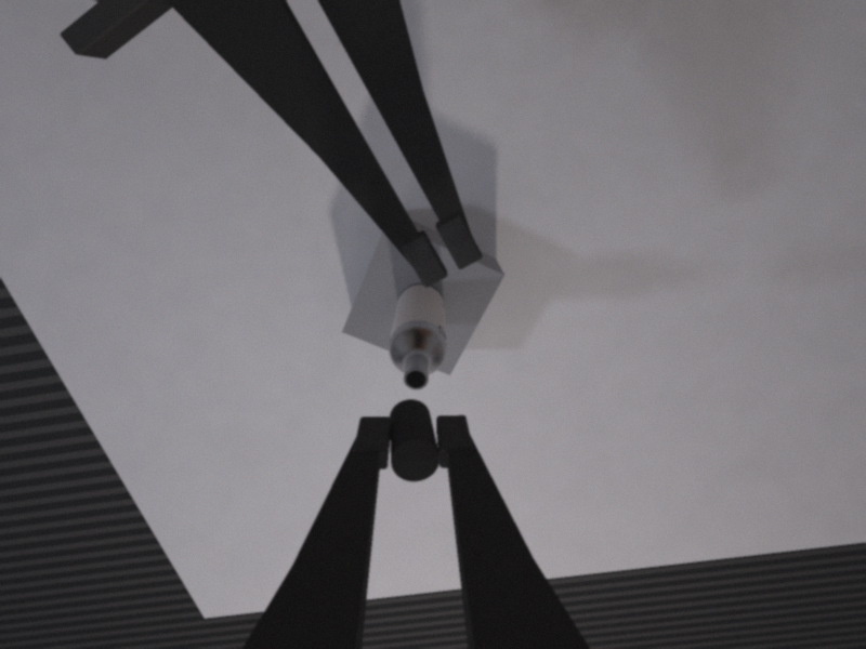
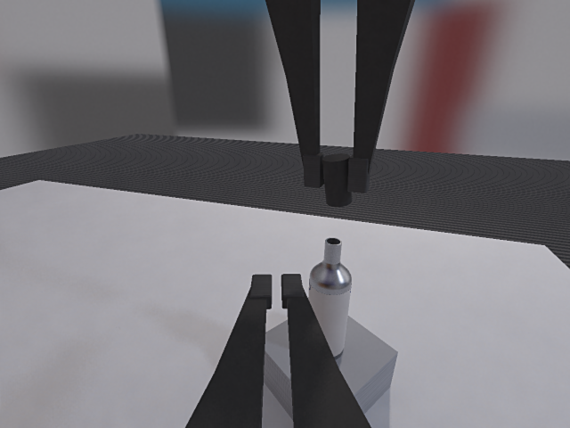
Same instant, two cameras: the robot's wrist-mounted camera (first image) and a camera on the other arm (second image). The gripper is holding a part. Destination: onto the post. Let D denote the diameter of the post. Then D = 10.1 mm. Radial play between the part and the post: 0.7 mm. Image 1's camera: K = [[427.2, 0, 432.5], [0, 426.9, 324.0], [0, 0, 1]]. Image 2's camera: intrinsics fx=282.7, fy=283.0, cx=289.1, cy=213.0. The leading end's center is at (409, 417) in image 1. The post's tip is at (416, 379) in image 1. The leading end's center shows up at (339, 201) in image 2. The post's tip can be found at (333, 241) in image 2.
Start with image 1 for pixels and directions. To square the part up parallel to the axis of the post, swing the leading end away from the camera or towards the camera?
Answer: Towards

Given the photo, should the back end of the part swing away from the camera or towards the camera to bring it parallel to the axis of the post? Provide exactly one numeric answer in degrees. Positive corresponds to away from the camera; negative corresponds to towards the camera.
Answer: +6.6

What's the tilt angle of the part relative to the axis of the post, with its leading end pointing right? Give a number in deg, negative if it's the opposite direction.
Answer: -6.1

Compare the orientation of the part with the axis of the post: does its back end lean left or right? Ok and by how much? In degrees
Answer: 6.1° right

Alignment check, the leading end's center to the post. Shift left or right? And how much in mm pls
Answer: 1.2 mm right

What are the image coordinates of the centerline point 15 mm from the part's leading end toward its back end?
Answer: (413, 441)

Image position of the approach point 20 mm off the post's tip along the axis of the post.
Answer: (414, 408)

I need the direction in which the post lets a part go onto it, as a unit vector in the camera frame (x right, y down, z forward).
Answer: [0.00, -0.40, 0.92]

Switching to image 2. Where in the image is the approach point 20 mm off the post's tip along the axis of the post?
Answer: (336, 210)

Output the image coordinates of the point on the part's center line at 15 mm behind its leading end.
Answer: (337, 176)

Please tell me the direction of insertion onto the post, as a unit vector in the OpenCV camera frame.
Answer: [-0.01, 0.92, 0.40]

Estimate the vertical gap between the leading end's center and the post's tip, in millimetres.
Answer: 25.2

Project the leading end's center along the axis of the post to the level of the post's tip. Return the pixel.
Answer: (335, 241)

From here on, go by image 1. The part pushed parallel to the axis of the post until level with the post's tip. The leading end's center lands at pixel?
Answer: (412, 379)
